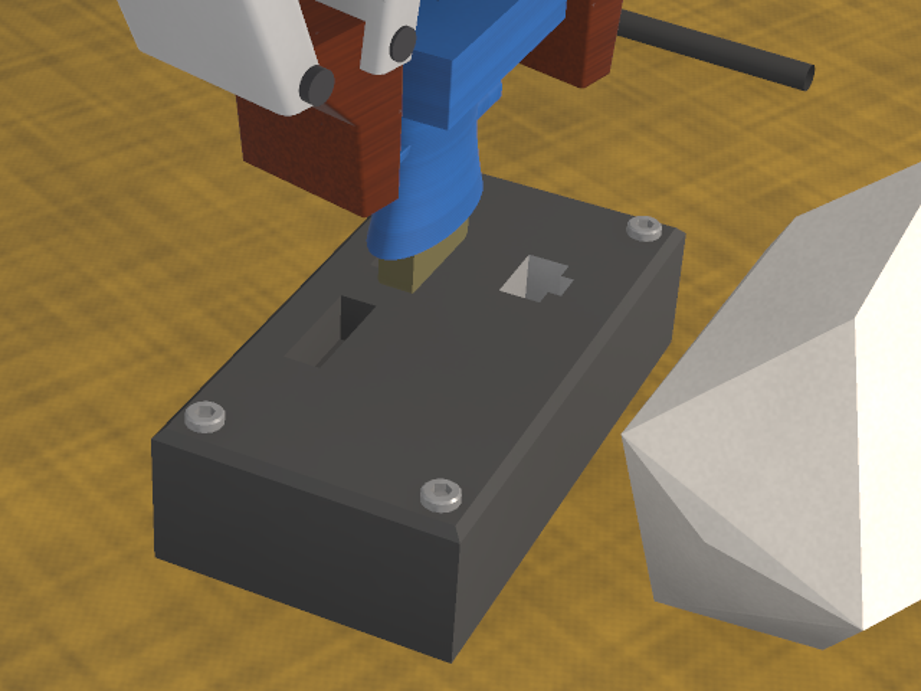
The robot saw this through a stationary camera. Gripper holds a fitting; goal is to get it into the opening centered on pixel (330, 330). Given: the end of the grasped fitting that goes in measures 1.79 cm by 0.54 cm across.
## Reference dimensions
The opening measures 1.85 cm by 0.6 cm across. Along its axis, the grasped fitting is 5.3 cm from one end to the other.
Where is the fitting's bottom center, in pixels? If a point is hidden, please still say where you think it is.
(423, 260)
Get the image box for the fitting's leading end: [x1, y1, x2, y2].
[379, 228, 465, 293]
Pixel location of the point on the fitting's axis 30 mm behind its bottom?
(433, 73)
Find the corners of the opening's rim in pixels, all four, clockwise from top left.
(341, 295), (376, 306), (319, 368), (283, 356)
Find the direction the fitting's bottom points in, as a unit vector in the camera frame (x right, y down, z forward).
[-0.06, 0.82, 0.57]
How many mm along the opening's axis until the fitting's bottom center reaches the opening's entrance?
16.9 mm
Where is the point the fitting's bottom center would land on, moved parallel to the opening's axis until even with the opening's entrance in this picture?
(417, 356)
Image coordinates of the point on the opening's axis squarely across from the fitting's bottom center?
(333, 234)
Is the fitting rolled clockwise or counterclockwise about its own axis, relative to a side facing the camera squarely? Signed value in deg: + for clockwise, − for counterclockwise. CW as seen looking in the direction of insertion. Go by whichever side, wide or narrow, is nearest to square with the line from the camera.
25
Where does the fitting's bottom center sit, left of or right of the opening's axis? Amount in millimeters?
right, 13.1 mm
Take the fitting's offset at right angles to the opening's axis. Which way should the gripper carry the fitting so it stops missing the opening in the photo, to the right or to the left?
It should carry it to the left.
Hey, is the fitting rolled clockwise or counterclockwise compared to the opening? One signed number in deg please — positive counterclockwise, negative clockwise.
-1
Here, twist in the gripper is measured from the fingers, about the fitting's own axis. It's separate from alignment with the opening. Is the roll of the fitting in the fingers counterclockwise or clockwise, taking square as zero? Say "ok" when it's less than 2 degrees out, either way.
counterclockwise
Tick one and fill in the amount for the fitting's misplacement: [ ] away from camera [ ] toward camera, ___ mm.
Toward camera, 5.8 mm
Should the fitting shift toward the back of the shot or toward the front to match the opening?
Toward the back
